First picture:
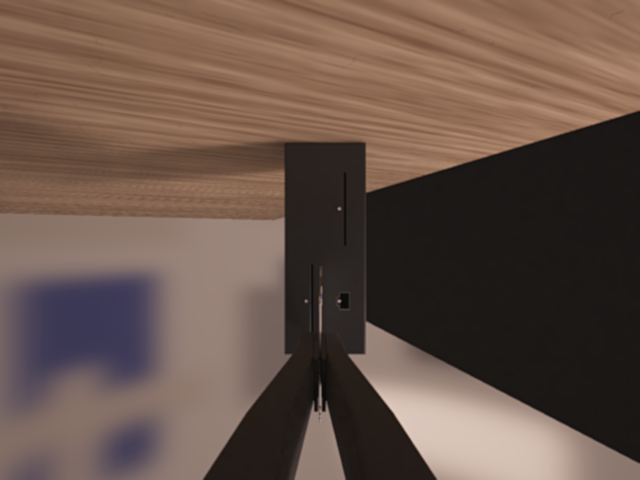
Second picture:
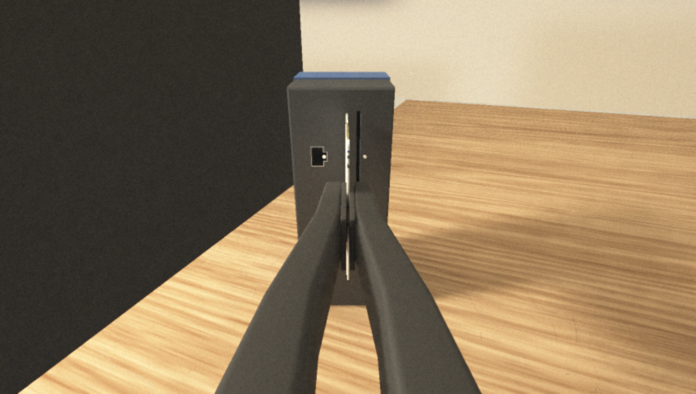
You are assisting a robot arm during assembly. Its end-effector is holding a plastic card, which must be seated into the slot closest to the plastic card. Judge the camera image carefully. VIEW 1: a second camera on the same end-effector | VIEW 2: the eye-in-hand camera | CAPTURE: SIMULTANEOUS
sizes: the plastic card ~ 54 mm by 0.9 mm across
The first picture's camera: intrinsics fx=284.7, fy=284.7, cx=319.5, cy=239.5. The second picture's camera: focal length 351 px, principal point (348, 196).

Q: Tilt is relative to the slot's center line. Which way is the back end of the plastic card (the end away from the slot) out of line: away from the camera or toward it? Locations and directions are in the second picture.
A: Toward it
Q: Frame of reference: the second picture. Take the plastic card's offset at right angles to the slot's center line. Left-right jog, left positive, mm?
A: -7.0 mm
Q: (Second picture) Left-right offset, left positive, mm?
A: 7.0 mm
